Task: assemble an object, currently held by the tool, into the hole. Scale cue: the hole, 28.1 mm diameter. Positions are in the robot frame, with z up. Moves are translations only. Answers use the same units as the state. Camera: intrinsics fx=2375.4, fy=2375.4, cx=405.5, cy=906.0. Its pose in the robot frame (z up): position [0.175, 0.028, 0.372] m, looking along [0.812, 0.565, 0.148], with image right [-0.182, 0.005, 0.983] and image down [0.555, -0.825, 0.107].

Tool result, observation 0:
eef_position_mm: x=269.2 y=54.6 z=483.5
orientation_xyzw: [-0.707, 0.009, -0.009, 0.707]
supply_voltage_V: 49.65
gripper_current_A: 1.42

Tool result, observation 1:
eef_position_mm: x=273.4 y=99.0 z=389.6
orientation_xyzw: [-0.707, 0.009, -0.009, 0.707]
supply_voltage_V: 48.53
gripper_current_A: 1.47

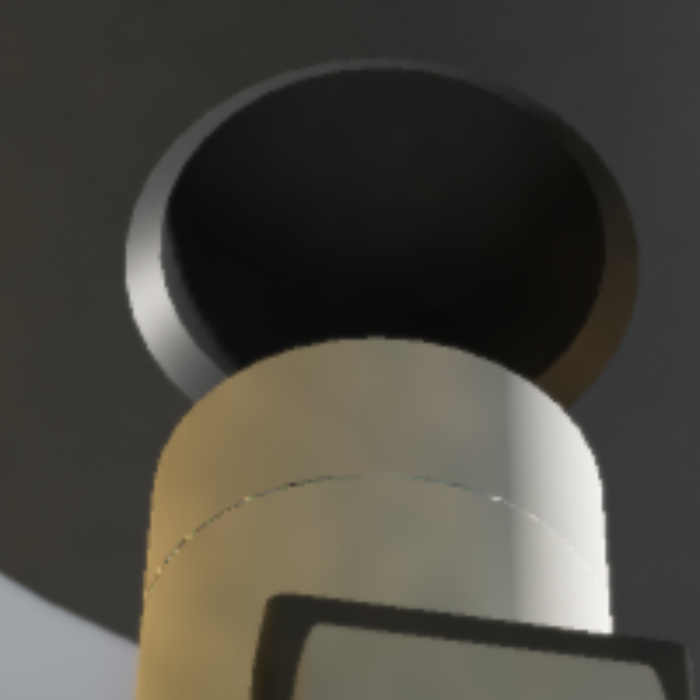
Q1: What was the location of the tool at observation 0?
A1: x=269.2 y=54.6 z=483.5
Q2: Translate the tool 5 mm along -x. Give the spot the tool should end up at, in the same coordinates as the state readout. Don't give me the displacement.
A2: x=268.4 y=99.0 z=389.6
